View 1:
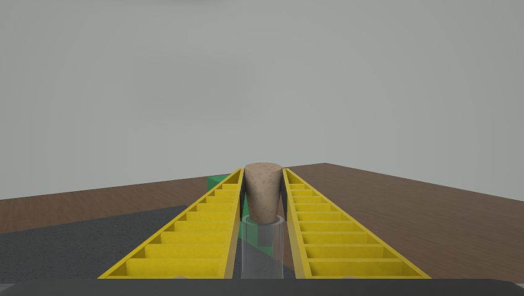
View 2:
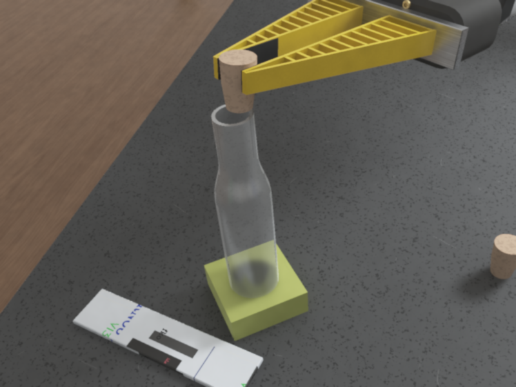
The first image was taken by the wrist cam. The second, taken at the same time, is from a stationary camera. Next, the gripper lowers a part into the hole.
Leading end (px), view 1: [263, 217]
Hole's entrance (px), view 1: [262, 219]
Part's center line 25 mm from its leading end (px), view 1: [263, 172]
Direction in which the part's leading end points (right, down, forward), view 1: [0.00, 0.98, 0.21]
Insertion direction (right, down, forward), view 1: [-0.01, 0.99, 0.12]
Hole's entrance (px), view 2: [232, 114]
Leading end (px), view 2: [239, 106]
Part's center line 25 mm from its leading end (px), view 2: [238, 62]
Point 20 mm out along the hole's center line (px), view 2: [228, 80]
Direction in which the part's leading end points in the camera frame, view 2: [0.01, 0.80, 0.60]
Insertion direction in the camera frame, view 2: [0.08, 0.76, 0.64]
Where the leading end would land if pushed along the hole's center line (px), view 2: [239, 110]
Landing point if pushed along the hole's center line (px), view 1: [263, 222]

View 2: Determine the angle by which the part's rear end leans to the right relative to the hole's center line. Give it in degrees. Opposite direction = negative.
5

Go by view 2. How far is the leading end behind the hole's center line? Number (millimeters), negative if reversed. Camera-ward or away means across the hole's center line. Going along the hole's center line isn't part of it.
3

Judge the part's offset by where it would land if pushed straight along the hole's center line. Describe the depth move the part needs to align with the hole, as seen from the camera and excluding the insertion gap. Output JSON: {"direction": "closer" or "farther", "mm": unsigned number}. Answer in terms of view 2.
{"direction": "closer", "mm": 3}

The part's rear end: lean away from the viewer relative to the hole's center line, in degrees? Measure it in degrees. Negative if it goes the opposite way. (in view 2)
3

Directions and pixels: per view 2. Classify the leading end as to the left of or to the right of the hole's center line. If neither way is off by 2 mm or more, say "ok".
Right

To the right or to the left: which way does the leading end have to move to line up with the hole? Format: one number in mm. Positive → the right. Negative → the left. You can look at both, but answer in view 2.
-4
